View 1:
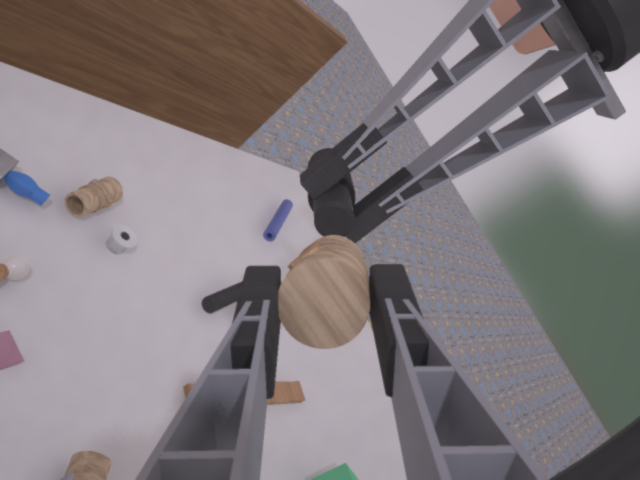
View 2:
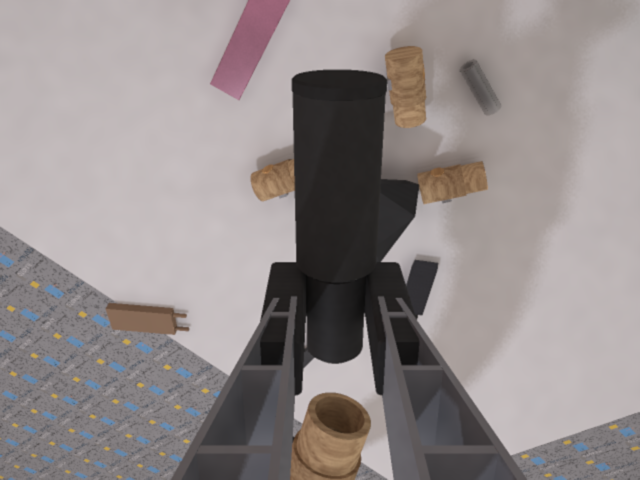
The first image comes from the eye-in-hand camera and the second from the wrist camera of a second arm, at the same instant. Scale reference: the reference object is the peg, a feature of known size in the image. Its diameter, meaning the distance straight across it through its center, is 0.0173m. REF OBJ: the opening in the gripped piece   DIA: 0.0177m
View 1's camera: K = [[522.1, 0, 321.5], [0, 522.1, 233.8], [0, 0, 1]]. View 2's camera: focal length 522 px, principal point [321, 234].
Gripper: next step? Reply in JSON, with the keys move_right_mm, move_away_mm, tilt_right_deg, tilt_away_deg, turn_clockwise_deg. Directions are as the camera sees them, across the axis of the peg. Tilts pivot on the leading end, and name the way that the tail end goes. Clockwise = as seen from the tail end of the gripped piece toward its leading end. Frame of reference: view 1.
{"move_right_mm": 2.3, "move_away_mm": -4.3, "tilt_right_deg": 4, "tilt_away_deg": 15, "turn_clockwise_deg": 0}
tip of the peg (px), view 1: [334, 222]
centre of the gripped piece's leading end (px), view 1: [333, 265]
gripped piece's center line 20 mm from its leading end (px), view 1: [329, 278]
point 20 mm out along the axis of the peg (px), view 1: [337, 241]
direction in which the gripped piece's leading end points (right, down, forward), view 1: [0.08, -0.15, 0.99]
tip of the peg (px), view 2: [334, 349]
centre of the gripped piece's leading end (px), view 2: [339, 414]
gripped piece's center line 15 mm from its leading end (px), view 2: [328, 446]
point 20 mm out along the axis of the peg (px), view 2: [333, 398]
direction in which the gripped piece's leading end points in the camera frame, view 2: [0.26, -0.90, -0.36]
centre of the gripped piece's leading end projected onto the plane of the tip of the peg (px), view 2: [341, 340]
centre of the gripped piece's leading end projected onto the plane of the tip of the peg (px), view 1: [330, 232]

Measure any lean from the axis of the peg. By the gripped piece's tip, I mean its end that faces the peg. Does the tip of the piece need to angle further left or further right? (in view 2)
Further left

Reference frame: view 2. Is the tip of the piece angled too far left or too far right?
Too far right
